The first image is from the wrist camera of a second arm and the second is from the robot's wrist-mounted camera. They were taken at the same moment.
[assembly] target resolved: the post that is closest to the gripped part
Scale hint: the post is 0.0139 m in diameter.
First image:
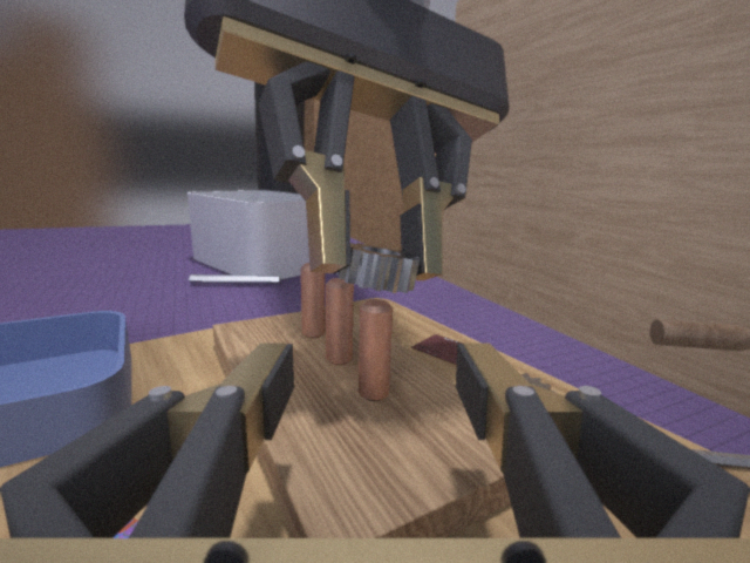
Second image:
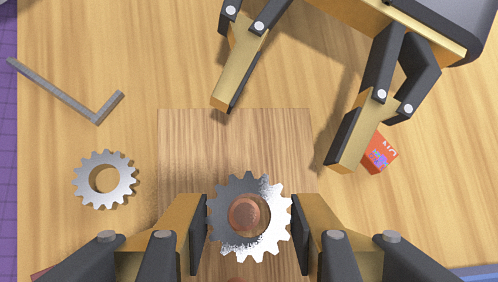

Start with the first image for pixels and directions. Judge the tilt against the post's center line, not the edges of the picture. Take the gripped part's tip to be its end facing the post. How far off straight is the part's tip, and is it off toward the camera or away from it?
4°, toward the camera

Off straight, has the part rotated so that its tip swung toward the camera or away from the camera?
Toward the camera

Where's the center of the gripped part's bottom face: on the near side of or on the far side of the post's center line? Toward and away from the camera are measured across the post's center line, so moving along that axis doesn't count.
Far side

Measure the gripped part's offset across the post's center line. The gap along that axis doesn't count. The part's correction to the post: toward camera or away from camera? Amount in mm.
Toward camera, 1.0 mm.

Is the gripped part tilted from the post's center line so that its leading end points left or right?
Left

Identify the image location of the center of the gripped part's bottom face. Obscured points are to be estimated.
(375, 281)

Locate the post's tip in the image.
(376, 303)

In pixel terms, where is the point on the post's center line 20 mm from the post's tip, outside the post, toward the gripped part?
(378, 256)

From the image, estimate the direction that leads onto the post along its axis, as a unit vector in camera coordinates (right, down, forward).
[-0.03, 0.96, 0.28]

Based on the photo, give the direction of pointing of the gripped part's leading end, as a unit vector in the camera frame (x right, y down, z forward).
[-0.18, 0.96, 0.20]

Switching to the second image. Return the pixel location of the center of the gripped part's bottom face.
(249, 216)

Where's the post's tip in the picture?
(244, 214)

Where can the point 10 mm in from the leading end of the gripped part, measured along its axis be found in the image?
(249, 215)

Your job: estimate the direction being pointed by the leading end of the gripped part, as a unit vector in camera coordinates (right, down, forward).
[0.00, 0.25, 0.97]

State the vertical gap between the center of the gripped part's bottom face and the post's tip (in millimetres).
8.9

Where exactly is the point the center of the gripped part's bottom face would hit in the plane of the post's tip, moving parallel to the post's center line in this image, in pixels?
(245, 217)

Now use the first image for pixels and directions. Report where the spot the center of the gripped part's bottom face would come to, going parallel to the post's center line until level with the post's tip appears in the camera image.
(374, 302)

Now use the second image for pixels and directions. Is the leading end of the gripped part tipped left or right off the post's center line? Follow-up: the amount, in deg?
10° right

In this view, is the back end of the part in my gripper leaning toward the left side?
Yes
